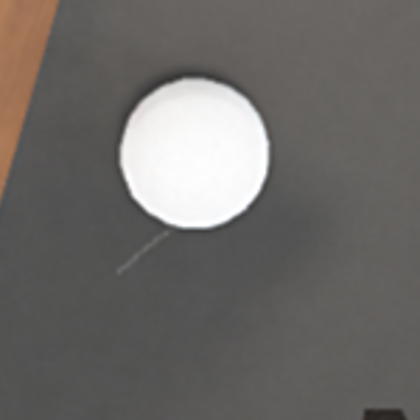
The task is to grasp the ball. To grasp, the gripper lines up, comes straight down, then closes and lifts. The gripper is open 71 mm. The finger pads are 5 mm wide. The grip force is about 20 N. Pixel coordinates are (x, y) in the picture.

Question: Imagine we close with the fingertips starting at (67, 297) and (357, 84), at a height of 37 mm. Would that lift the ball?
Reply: No.
